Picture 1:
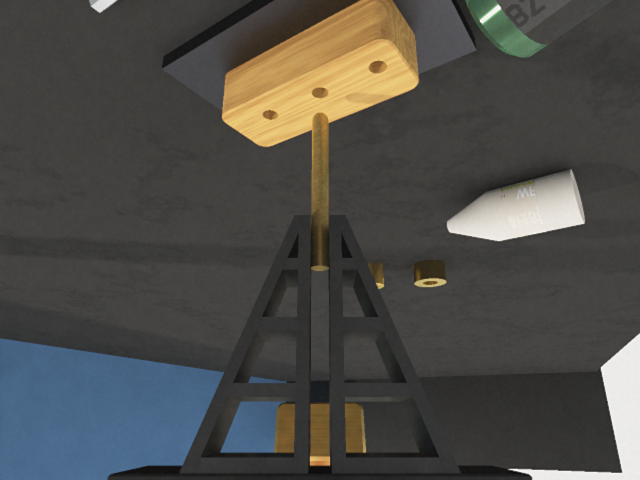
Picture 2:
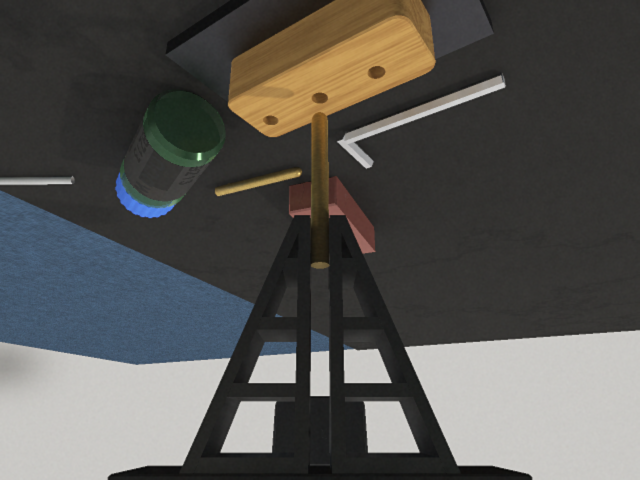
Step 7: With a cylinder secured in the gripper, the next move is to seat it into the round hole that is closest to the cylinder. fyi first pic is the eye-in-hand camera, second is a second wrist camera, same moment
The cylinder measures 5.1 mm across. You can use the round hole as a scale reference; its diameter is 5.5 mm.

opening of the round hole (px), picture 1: (320, 92)
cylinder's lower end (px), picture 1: (320, 113)
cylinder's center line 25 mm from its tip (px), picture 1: (320, 184)
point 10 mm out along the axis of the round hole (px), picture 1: (320, 119)
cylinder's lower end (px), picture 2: (319, 114)
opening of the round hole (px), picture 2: (319, 98)
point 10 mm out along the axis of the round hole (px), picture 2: (319, 123)
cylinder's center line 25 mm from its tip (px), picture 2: (319, 182)
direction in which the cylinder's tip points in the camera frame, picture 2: [0.00, -0.92, 0.39]
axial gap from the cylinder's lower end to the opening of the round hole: 7.2 mm
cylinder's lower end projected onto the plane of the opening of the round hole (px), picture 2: (319, 95)
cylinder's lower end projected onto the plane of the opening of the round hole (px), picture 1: (320, 95)
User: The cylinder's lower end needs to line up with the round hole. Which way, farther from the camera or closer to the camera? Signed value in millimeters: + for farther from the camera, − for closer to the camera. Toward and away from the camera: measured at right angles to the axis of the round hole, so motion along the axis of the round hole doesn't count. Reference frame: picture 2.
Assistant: 1.2
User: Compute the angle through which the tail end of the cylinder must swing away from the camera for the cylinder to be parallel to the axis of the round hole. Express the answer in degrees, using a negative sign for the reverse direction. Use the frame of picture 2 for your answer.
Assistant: 1
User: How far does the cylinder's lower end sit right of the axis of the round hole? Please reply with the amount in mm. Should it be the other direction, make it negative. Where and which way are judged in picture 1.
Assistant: 0.1
